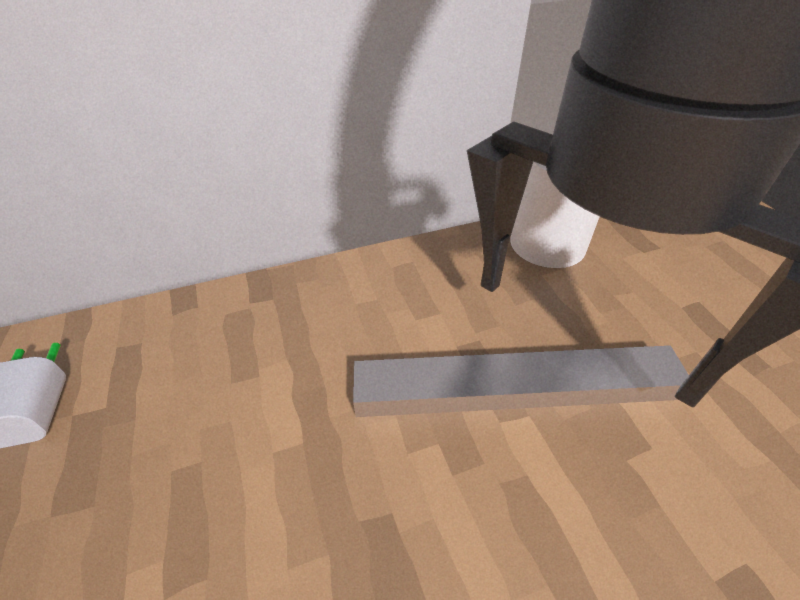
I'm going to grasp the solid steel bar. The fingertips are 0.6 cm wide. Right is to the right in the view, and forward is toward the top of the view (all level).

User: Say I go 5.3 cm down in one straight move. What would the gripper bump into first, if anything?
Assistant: The table
